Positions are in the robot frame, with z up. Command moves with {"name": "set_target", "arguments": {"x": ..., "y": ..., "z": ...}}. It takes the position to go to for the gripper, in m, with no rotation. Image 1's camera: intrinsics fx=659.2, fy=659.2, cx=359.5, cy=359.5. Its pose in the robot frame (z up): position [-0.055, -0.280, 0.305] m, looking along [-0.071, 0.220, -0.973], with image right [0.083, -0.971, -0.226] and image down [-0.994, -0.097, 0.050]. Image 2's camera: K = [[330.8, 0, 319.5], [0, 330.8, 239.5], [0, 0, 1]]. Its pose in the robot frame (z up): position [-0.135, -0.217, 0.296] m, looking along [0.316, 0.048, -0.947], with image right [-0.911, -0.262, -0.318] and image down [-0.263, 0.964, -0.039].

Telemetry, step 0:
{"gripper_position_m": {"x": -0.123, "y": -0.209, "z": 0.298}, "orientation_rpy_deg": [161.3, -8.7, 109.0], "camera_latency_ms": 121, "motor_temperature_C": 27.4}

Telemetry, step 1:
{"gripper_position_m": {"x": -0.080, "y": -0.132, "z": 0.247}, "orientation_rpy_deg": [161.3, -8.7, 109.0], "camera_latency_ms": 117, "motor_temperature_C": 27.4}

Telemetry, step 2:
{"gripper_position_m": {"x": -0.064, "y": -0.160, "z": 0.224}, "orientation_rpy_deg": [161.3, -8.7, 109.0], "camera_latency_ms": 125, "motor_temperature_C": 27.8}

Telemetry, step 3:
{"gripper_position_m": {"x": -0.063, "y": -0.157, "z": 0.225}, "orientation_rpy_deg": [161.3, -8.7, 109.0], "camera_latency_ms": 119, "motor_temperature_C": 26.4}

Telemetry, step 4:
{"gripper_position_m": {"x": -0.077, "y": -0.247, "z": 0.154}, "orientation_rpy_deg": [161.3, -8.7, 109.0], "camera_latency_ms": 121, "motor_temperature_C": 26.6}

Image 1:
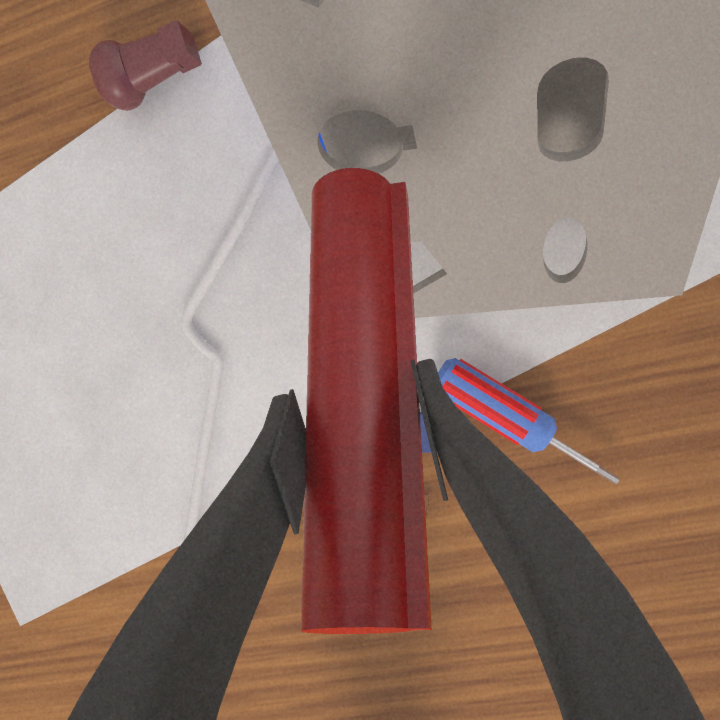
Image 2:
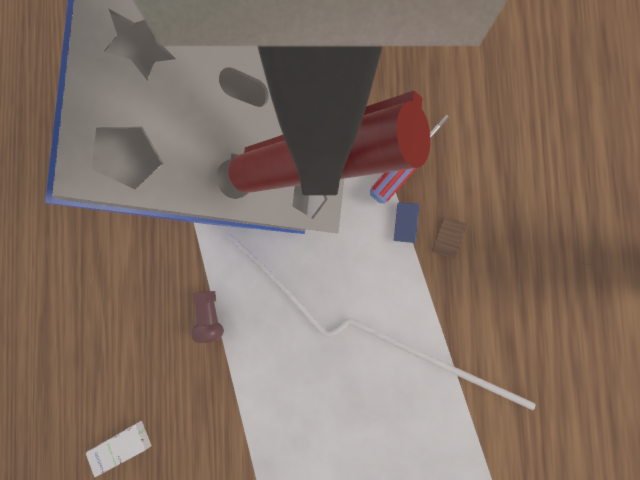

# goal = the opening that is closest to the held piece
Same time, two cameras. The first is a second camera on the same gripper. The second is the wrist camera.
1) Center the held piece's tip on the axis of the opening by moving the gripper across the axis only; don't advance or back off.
{"name": "set_target", "arguments": {"x": -0.080, "y": -0.247, "z": 0.150}}
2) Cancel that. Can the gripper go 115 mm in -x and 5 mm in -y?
{"name": "set_target", "arguments": {"x": -0.192, "y": -0.252, "z": 0.154}}
